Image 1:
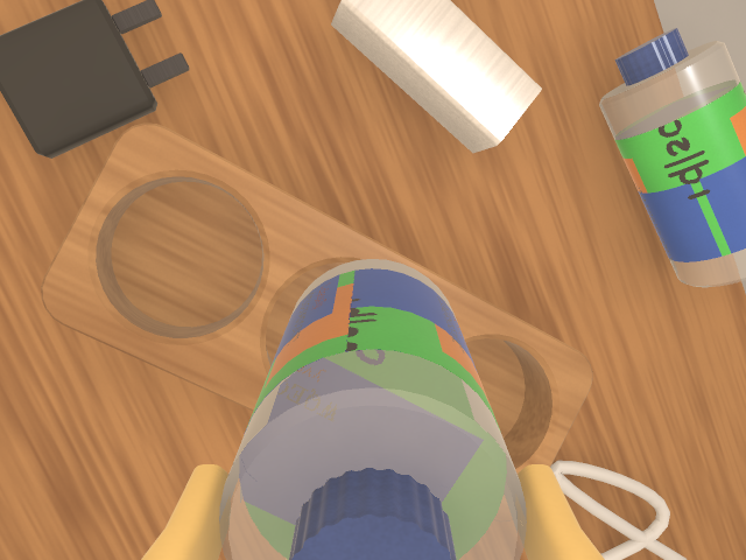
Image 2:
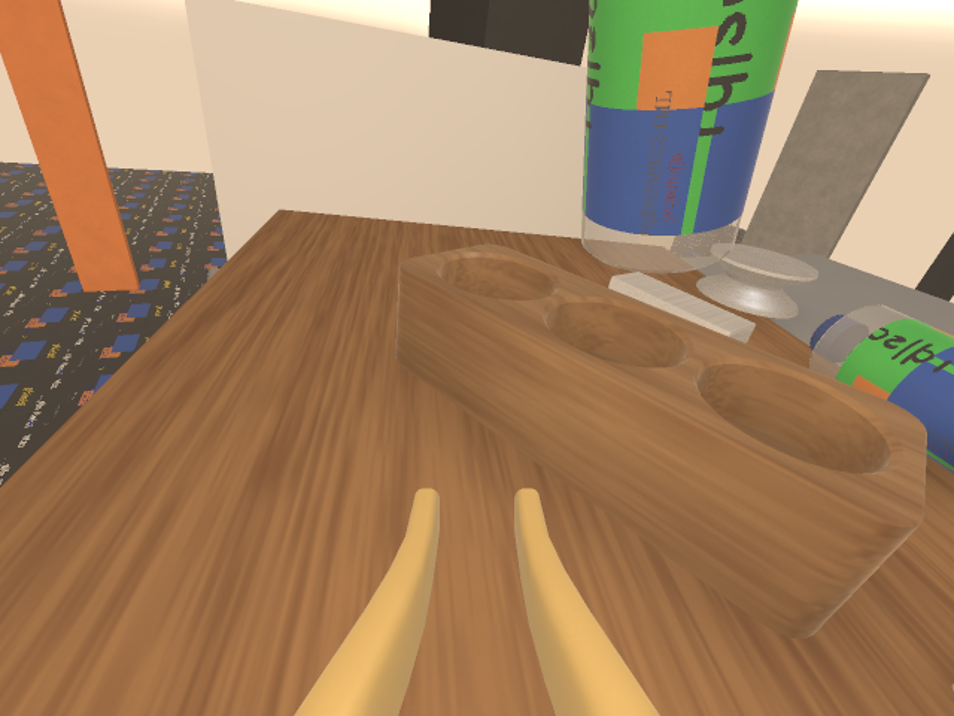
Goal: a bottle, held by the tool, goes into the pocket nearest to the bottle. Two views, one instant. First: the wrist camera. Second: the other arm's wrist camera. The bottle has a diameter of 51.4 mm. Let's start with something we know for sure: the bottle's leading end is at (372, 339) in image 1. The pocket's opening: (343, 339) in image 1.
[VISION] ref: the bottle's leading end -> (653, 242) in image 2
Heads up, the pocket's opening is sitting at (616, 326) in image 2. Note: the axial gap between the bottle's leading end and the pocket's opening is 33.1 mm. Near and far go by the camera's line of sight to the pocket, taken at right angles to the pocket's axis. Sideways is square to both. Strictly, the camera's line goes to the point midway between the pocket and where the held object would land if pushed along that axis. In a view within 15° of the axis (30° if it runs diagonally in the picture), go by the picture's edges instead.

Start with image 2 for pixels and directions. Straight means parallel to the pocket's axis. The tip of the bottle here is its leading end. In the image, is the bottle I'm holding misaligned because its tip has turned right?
Yes
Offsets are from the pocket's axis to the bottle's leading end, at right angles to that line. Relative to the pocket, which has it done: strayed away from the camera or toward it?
away
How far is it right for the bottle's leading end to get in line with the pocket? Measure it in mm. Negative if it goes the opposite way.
-3
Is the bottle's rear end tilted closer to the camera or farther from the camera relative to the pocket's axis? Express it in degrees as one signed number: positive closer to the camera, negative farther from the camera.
11.8
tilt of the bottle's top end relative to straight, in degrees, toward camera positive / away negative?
+11.8°
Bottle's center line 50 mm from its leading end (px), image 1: (372, 417)
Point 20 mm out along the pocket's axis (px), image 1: (352, 350)
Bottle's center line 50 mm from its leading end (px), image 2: (676, 81)
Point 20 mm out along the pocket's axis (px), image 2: (631, 278)
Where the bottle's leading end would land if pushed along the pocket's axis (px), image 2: (626, 323)
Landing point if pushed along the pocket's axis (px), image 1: (354, 323)
